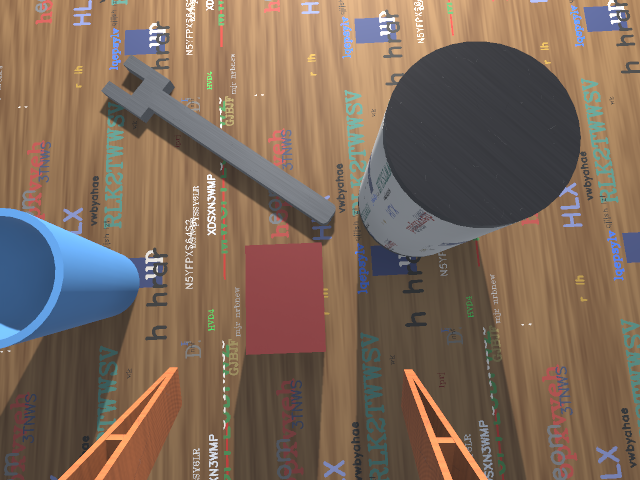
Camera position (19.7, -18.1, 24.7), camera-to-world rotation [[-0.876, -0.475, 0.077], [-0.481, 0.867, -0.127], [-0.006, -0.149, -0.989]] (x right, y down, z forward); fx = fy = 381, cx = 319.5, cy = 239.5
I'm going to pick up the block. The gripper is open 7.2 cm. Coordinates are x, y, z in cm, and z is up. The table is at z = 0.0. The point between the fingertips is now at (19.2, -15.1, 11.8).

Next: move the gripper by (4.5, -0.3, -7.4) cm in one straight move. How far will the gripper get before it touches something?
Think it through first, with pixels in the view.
Path of the gripper's tip: (291, 387) to (230, 304)
Height above the table: 11.8 cm to 4.4 cm
After 7.4 cm, a finger hits the block at (309, 326).
Answer: About 7.4 cm

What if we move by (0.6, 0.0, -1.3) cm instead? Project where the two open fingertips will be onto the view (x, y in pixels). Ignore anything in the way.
(179, 370) and (381, 371)

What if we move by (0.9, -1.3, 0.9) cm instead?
(168, 338) and (402, 340)

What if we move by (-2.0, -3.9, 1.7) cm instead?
(288, 311) and (539, 312)

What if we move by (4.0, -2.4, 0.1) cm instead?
(116, 262) and (328, 263)
